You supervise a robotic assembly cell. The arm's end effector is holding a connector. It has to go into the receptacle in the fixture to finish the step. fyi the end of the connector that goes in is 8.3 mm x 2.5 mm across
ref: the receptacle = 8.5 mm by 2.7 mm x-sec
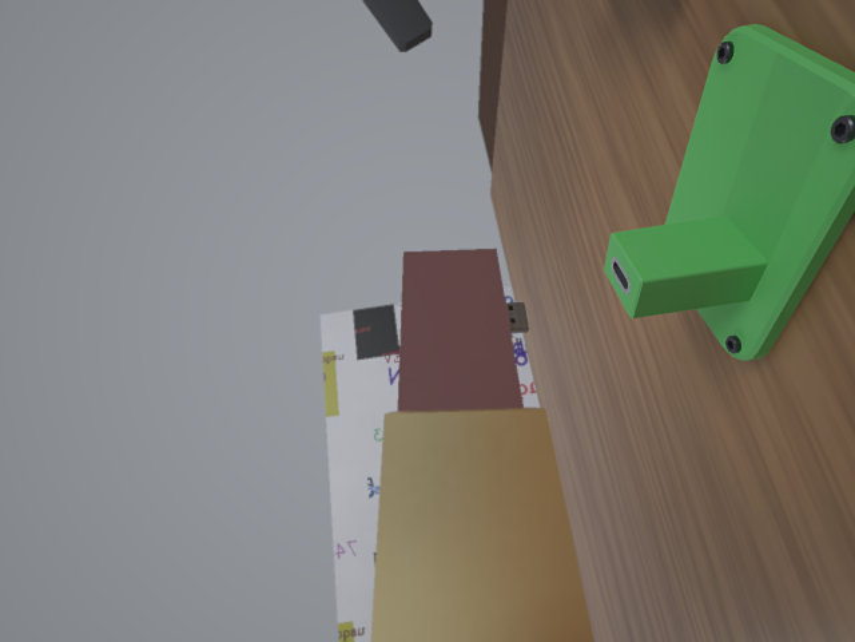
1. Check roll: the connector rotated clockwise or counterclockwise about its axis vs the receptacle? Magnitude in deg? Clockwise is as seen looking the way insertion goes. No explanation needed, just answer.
5° clockwise
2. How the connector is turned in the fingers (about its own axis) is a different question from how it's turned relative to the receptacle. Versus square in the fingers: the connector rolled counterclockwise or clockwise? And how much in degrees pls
5° clockwise
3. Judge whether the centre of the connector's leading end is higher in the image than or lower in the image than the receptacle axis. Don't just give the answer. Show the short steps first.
Tip at (526, 317), receptacle at (620, 275)
Gap along the axis ≈ 22.9 mm
Pushed straight in, it lands at (626, 302)
Its miss has a component of 27.4 px toward the bottom of the picture
Scale that way ≈ 4.42 px/mm
Offset = 27.4 / 4.42 = 6.2 mm
=> Lower
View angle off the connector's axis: 80°
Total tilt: 7°
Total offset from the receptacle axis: 6.3 mm
